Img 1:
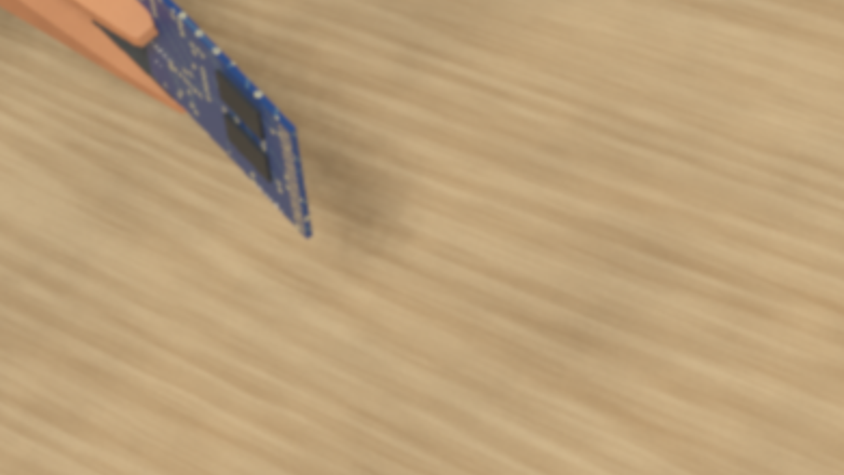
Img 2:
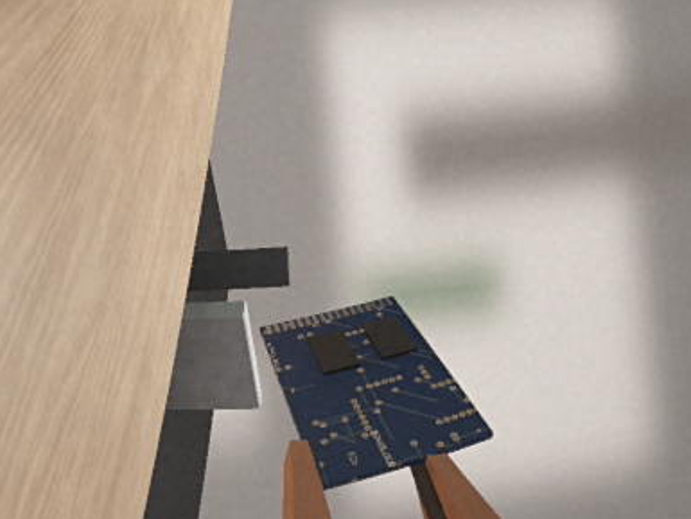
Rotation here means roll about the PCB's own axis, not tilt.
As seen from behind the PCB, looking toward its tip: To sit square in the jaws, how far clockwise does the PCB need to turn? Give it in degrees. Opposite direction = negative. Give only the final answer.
12
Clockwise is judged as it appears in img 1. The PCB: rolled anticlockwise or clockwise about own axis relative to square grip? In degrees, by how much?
12° clockwise
